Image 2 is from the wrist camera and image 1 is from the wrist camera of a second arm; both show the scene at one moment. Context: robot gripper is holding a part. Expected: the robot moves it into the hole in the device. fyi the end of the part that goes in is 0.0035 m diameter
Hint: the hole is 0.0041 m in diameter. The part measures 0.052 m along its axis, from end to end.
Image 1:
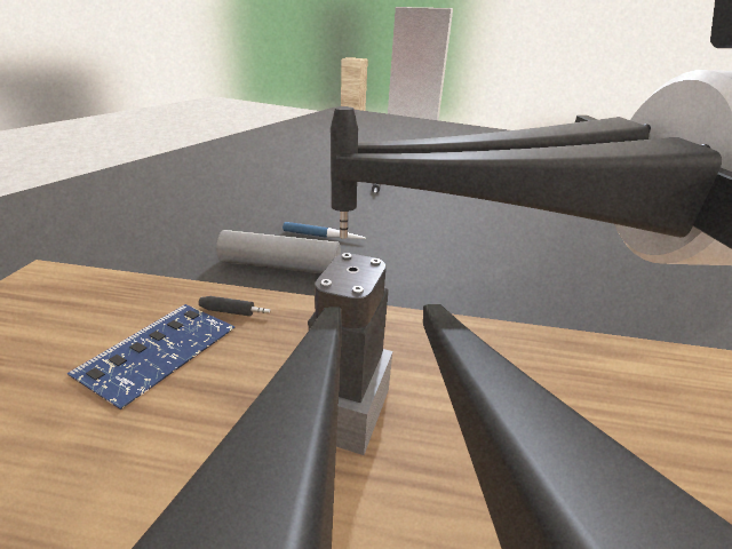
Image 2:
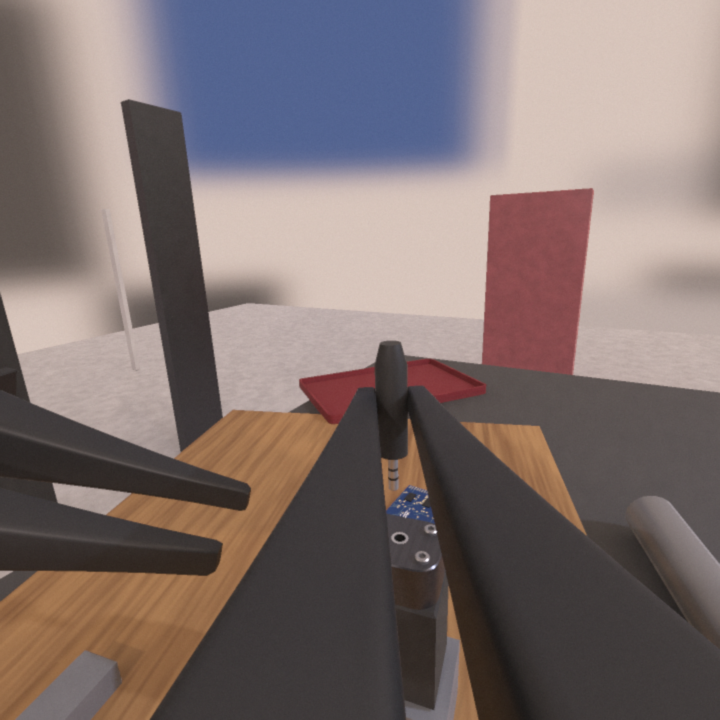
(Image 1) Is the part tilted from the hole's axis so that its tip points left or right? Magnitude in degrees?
right, 1°
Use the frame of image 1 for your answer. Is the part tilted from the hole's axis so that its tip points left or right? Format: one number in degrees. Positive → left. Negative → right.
-1
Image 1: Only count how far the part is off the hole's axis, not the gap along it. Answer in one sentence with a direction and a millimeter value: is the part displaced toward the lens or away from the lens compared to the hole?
It is displaced 2 mm toward the lens.
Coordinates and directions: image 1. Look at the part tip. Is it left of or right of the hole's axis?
left
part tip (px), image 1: (343, 237)
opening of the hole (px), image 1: (353, 269)
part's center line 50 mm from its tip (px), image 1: (344, 114)
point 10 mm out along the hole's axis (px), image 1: (353, 249)
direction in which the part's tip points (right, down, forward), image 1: [-0.01, 0.86, 0.52]
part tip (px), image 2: (393, 489)
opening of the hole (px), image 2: (399, 537)
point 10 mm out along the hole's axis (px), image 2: (399, 513)
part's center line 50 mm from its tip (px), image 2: (390, 349)
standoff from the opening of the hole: 16 mm
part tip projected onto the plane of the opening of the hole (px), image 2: (393, 529)
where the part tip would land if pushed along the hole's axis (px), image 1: (342, 271)
